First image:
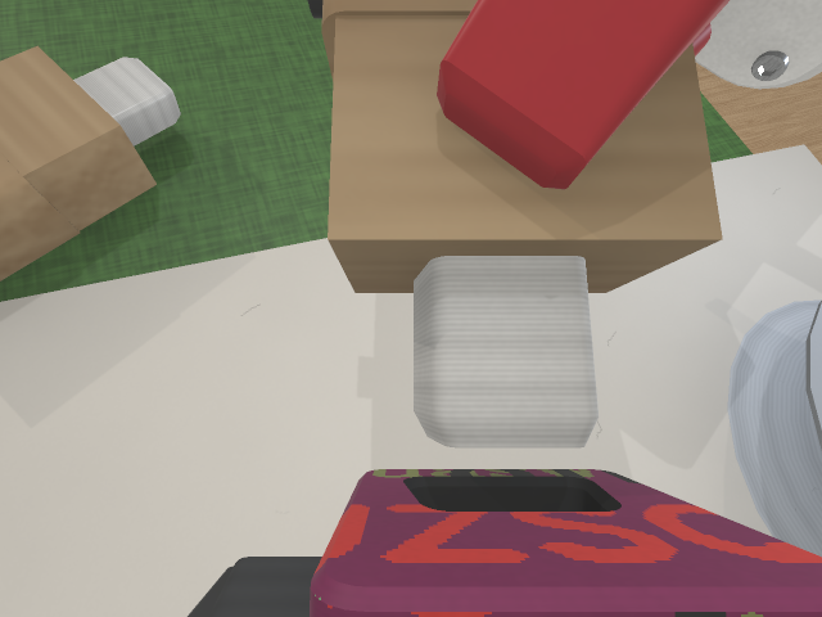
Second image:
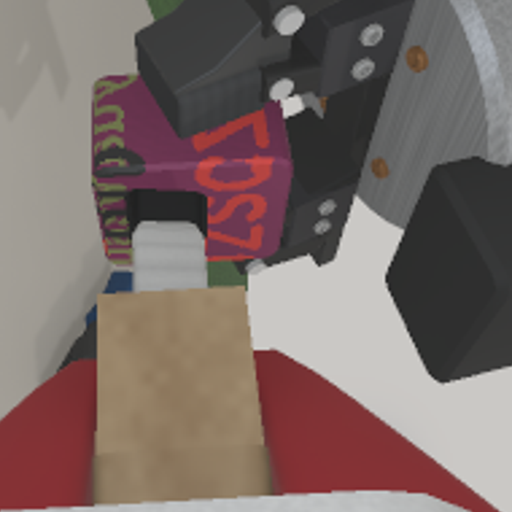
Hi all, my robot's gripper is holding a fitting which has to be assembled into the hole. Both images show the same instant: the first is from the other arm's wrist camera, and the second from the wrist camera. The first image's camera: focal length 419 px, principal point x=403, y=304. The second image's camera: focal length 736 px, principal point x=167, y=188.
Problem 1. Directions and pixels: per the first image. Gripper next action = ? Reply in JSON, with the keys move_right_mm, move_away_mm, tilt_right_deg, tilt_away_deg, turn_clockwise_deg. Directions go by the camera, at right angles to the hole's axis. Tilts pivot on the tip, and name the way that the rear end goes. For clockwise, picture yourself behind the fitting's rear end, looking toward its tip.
{"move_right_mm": 0.0, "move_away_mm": 0.0, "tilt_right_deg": 0, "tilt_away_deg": 0, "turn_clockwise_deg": 0}
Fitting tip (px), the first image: x=505, y=441
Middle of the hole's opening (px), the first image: x=507, y=491
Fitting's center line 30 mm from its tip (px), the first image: x=494, y=184
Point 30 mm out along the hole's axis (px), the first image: x=495, y=223
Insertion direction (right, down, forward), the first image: [0.00, 0.98, -0.19]
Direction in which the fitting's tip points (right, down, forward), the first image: [0.00, 0.98, -0.19]
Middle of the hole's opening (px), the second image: x=167, y=221
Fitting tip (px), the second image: x=168, y=244
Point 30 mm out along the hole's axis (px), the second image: x=176, y=373
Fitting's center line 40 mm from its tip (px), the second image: x=181, y=467
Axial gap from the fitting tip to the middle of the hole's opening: 5 mm
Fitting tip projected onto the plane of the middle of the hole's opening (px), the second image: x=167, y=221
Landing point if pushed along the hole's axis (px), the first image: x=507, y=491
